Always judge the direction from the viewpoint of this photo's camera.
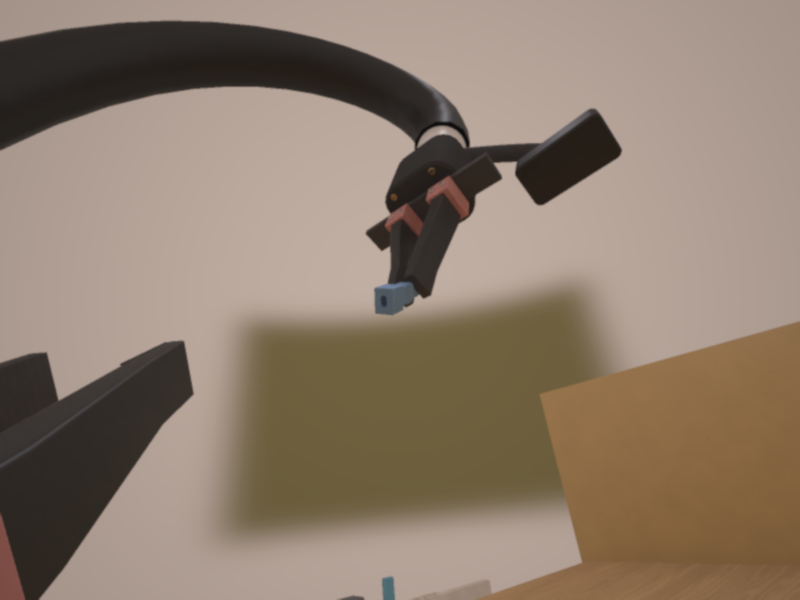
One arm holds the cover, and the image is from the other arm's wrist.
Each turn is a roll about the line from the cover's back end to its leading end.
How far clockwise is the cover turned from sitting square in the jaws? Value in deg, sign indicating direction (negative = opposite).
28

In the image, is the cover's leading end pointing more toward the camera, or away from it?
toward
